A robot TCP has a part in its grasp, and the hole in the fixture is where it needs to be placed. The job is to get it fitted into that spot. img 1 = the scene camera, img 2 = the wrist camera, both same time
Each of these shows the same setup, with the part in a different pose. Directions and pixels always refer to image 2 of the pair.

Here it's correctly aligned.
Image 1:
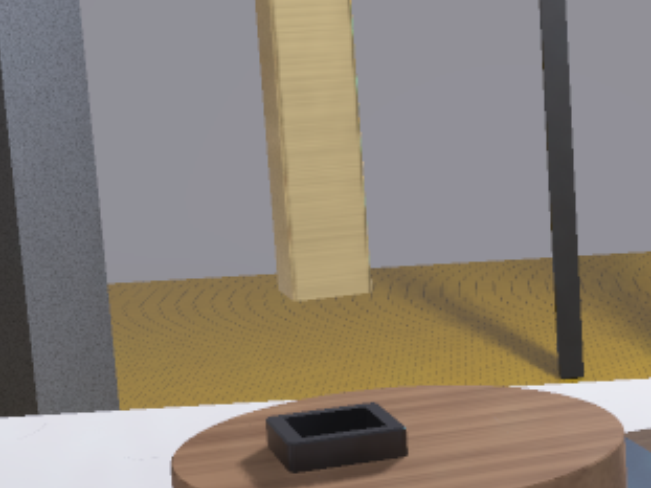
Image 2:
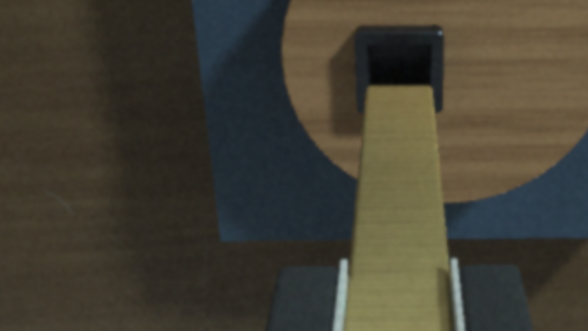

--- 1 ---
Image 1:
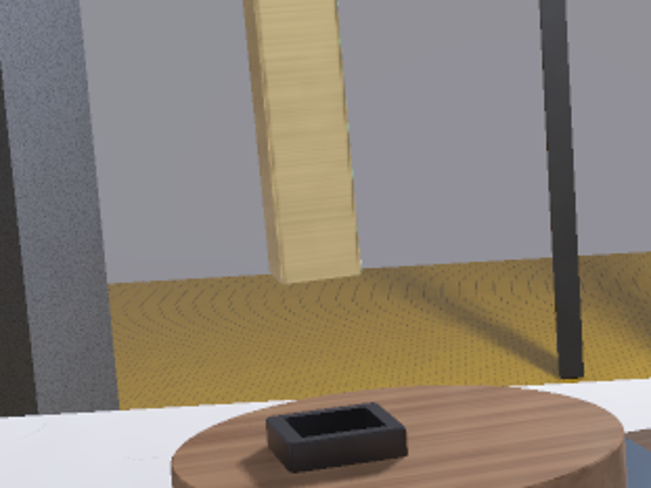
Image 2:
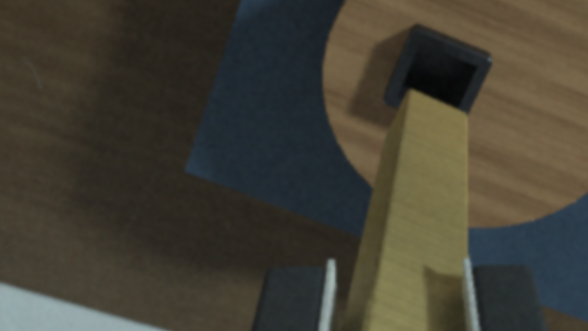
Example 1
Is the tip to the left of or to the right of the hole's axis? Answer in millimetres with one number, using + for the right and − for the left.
-2
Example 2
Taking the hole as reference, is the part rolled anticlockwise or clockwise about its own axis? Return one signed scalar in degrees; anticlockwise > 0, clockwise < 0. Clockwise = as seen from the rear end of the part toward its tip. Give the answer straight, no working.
-2.0
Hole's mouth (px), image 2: (436, 82)
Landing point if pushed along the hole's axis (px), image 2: (428, 84)
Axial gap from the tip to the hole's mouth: 29 mm
